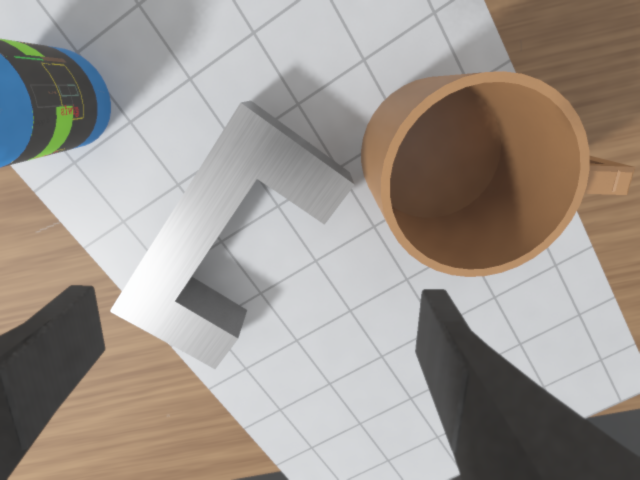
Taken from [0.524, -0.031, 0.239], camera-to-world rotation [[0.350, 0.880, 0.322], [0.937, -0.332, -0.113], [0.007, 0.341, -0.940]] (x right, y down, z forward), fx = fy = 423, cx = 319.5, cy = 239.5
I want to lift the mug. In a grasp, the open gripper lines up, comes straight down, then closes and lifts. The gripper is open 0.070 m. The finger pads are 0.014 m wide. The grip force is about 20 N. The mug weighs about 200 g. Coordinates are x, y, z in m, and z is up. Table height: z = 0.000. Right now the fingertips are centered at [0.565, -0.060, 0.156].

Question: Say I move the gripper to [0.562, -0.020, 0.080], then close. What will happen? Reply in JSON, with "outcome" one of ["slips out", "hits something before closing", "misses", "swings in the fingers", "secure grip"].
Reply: {"outcome": "misses"}

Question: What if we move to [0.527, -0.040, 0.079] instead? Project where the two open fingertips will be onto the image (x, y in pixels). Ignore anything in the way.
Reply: [199, 105] and [393, 108]
